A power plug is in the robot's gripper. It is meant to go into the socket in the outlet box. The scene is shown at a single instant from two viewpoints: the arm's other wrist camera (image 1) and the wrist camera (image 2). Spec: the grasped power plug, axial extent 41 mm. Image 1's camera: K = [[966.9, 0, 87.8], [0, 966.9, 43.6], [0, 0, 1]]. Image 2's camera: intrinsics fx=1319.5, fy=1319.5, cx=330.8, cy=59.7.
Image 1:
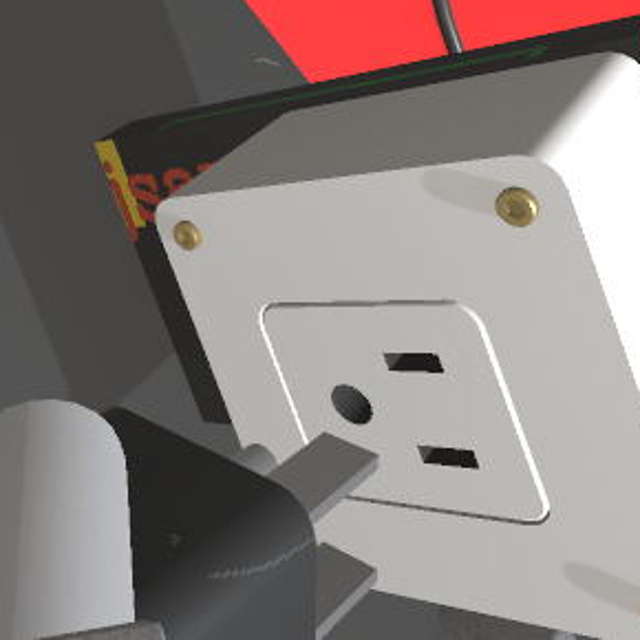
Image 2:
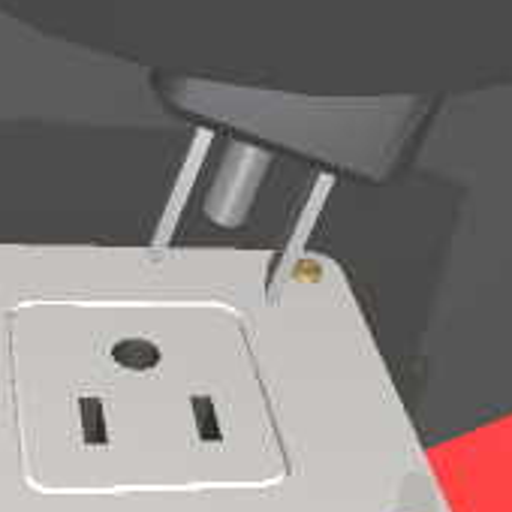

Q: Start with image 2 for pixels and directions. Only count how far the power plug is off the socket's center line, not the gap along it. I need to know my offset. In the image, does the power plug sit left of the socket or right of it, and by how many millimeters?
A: Right of it, 4.8 mm
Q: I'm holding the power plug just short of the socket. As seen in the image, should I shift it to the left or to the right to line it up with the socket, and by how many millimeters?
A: To the left, 4.8 mm
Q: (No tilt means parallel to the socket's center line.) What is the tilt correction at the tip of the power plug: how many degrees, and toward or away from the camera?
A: 4.3° away from the camera
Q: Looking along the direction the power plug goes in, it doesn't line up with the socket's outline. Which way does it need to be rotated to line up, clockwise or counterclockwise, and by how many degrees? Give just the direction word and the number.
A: counterclockwise 16.9
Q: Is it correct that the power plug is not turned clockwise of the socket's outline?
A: No
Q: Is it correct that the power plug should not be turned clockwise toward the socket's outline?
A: Yes
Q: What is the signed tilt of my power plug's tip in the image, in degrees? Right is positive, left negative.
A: -10.0°
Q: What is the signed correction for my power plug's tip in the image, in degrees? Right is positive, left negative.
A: 10.0°
